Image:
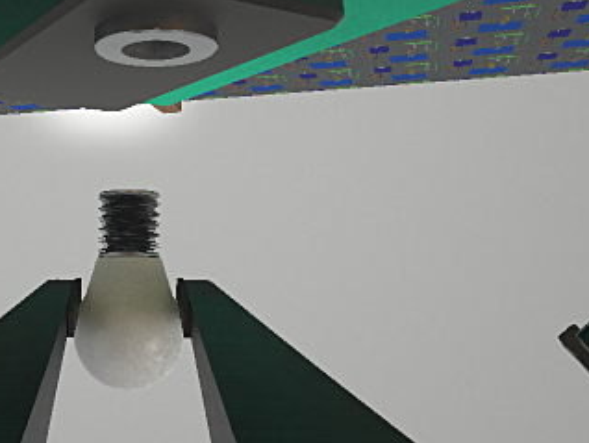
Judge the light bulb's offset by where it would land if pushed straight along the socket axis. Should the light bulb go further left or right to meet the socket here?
right

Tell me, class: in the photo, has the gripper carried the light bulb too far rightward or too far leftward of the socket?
It has carried it too far leftward.

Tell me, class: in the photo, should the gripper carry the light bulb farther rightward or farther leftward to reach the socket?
It should carry it farther rightward.

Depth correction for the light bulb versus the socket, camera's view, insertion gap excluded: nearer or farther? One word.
nearer
